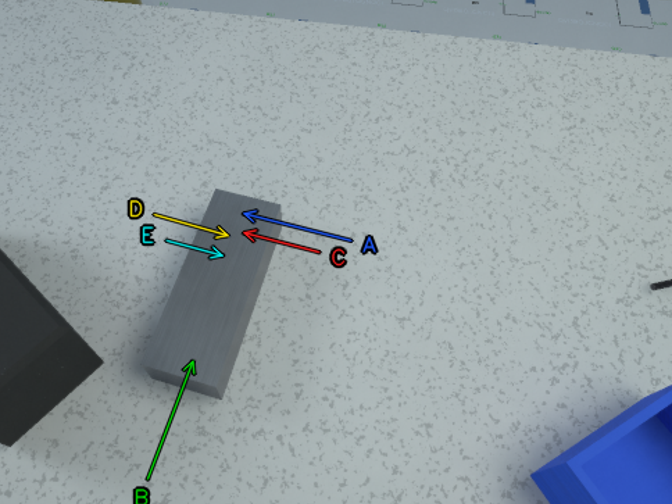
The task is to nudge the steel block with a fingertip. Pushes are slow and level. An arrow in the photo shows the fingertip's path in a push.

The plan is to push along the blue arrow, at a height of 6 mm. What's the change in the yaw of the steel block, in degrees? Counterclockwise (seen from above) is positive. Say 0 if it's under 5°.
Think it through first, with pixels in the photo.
The push goes from (351, 240) to (244, 213).
In the photo, it goes mostly left.
The center of mass is at (218, 288). Projected to the push's height, it's at (220, 293).
The push's line passes above the center of mass.
Pushing left, above the center of mass, turns it counterclockwise.
Answer: 24
